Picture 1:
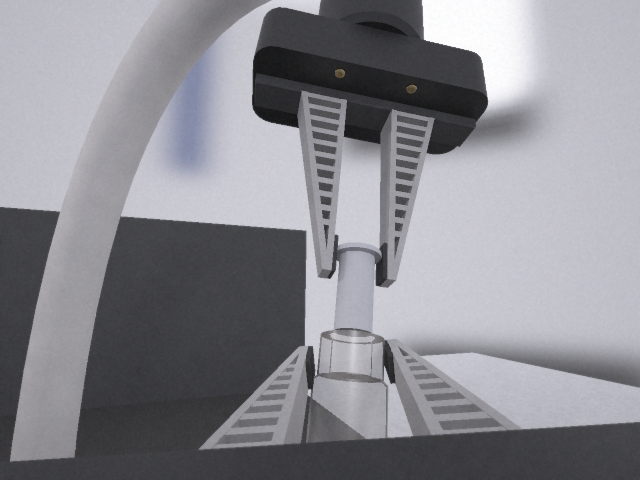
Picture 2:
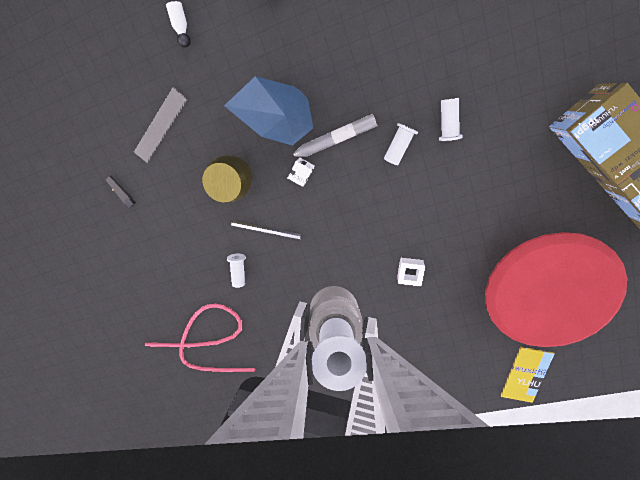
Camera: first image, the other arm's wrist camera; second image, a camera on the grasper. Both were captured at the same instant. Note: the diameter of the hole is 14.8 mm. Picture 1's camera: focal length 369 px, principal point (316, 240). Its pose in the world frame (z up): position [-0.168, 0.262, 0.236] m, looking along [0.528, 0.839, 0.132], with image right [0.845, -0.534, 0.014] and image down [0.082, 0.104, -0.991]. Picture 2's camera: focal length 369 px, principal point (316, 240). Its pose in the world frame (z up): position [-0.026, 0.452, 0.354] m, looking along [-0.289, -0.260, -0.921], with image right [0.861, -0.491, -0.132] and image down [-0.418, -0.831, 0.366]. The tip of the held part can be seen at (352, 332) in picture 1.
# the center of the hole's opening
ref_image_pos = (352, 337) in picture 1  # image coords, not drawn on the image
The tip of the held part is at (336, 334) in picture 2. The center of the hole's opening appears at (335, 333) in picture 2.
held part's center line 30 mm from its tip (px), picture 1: (357, 258)
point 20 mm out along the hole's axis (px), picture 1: (355, 285)
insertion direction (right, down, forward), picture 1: [-0.10, 0.89, -0.44]
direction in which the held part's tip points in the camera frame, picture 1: [-0.10, 0.89, -0.44]
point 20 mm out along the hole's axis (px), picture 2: (337, 349)
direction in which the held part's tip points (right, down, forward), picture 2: [0.02, -0.06, 1.00]
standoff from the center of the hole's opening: 0.0018 m
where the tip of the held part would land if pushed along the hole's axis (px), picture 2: (336, 332)
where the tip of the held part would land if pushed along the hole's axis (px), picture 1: (352, 337)
